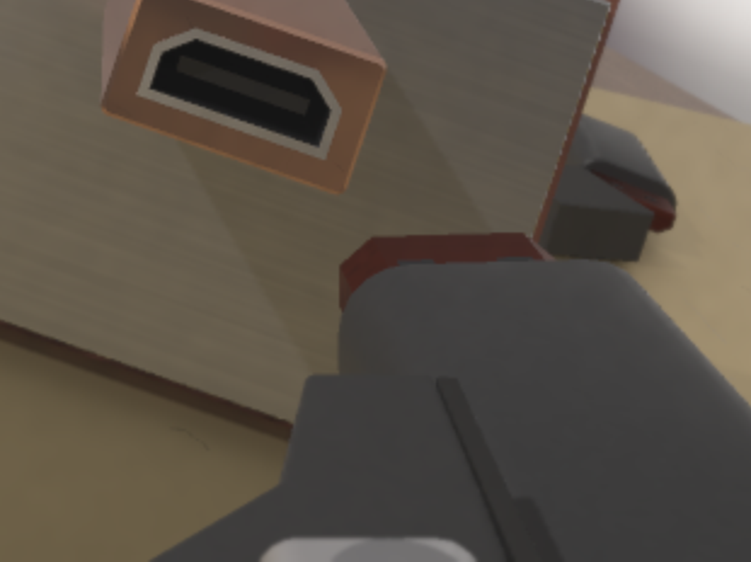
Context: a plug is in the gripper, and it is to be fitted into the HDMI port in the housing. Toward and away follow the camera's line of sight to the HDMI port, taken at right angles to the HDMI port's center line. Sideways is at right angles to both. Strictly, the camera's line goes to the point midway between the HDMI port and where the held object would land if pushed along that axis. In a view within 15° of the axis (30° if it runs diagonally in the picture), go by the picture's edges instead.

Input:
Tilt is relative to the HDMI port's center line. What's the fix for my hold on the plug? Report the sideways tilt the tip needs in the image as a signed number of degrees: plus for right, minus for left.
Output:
3°

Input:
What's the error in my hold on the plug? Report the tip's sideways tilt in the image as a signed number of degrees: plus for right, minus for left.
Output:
-3°

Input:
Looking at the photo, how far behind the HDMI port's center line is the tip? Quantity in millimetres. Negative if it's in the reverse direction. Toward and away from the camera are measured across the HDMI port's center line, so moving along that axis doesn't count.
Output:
7

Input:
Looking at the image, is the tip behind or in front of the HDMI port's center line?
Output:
behind

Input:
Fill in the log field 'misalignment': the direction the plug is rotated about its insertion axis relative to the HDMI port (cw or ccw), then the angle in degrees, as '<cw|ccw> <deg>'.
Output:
ccw 19

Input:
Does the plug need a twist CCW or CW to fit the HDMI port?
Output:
It needs a 19° twist CW.

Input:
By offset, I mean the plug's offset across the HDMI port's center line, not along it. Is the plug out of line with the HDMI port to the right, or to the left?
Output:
right

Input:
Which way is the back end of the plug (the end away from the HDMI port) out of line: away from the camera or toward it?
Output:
Away from the camera

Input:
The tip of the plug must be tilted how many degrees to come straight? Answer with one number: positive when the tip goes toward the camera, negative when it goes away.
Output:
-3°
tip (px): (446, 267)
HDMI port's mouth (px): (243, 88)

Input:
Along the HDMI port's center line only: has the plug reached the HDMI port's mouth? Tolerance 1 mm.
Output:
no
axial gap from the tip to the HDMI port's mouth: 24 mm
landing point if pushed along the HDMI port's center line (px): (375, 133)
